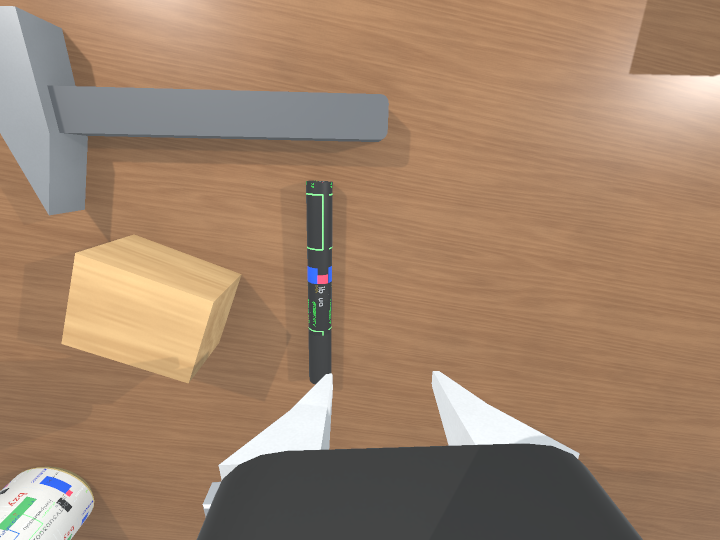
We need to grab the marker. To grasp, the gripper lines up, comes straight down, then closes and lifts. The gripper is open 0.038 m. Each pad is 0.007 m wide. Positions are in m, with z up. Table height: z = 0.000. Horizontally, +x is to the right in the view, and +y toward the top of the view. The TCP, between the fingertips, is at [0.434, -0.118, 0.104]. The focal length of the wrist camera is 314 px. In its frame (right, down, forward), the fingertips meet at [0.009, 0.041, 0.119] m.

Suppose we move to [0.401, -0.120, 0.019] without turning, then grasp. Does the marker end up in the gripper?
No.

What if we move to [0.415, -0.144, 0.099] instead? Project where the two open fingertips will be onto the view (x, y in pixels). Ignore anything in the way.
[291, 425] and [381, 422]

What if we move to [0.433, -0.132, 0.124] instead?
[326, 455] and [440, 452]
